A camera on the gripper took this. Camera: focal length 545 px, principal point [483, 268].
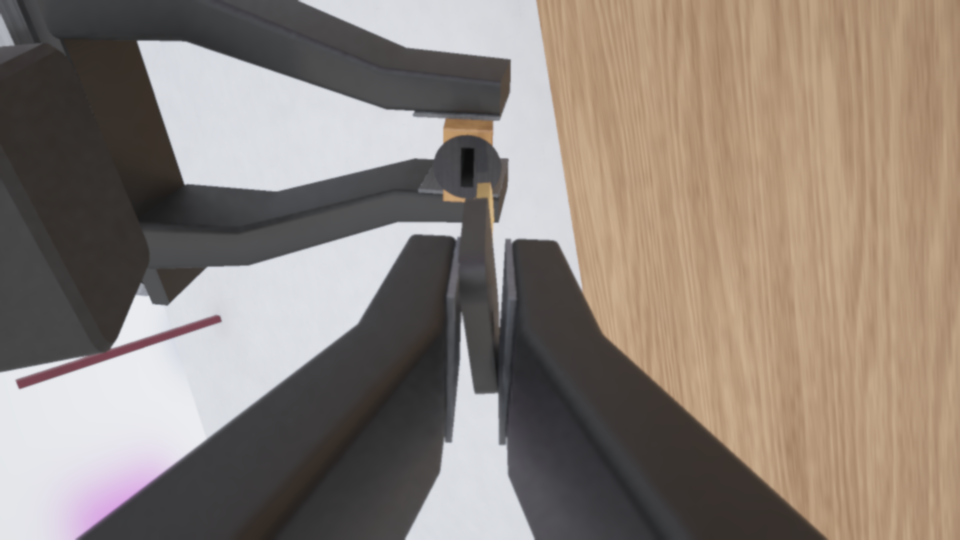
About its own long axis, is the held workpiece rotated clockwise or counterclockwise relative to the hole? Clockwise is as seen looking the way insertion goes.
counterclockwise
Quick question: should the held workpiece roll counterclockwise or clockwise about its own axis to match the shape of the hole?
clockwise
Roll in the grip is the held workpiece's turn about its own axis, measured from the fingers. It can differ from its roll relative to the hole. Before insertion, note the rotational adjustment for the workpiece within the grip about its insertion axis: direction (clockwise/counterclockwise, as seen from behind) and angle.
Clockwise, 8°
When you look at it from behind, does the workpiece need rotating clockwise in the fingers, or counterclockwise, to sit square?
clockwise
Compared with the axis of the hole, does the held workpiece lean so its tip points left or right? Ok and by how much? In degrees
0°
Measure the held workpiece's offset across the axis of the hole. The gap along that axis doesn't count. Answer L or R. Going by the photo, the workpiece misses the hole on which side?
R
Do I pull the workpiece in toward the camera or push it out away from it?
Pull it in toward the camera, 2.6 mm.
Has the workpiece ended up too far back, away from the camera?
Yes
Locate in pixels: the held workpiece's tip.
[486, 196]
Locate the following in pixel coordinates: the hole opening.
[467, 167]
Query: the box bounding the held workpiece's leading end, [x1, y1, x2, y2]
[479, 190, 492, 202]
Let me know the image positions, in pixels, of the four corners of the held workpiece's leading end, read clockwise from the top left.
[479, 191], [491, 190], [492, 201], [480, 202]
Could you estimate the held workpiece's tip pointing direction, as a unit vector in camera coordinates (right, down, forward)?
[0.02, -0.56, 0.83]
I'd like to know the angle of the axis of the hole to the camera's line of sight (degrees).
24°
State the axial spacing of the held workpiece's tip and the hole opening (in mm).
7.7 mm
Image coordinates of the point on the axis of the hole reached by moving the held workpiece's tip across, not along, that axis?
[465, 183]
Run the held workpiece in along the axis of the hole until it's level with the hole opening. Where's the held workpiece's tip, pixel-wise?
[486, 180]
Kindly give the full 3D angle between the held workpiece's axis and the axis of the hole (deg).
0°
